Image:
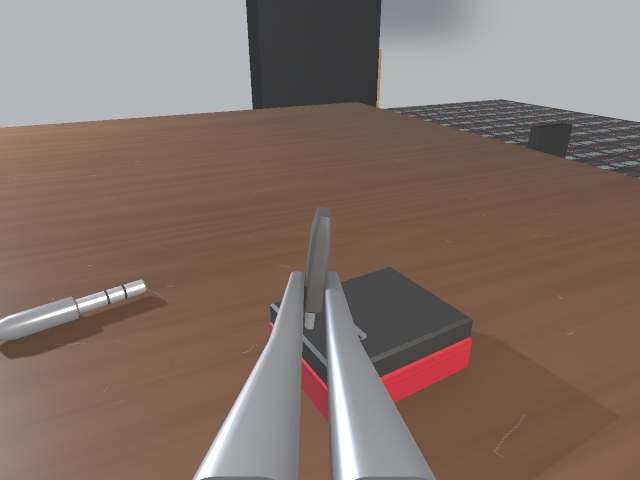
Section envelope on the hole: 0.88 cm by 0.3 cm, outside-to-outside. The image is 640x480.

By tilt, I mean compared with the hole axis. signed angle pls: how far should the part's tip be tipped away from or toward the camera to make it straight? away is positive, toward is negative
+3°
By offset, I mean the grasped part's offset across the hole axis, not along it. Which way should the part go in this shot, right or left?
It should go right.
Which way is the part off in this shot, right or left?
It's off to the left.
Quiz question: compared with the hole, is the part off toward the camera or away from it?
Toward it
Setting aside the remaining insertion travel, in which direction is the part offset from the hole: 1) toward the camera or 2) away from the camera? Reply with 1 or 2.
1
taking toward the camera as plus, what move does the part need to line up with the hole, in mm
-9.9 mm
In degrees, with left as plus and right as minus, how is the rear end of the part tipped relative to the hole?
-7°
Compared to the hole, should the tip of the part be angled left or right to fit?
Right.
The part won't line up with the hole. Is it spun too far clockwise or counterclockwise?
It's spun 30° too far clockwise.
